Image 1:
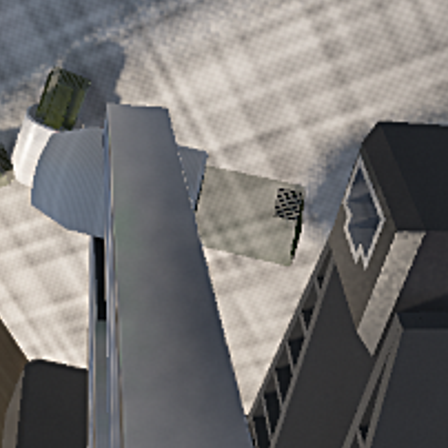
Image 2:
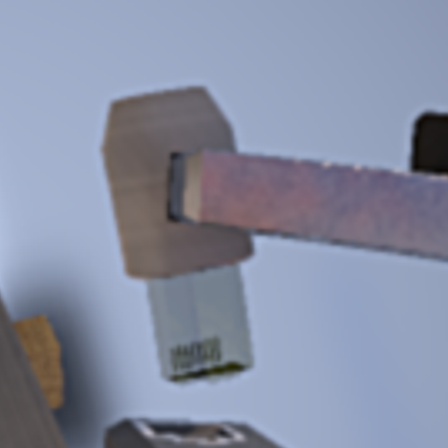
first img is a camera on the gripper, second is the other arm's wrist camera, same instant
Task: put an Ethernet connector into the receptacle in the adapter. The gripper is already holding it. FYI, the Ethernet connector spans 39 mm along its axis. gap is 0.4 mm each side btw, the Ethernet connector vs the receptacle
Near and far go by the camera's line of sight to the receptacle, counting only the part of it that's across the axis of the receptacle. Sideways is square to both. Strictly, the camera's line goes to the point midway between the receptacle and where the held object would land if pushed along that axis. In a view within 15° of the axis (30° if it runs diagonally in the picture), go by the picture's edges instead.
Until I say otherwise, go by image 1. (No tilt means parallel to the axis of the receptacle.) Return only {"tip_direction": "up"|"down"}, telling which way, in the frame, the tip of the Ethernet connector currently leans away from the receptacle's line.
{"tip_direction": "down"}
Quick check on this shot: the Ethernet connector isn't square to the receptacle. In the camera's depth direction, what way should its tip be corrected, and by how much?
Away from the camera, 12°
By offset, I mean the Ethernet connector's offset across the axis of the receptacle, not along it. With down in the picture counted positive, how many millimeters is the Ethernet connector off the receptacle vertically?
2.9 mm
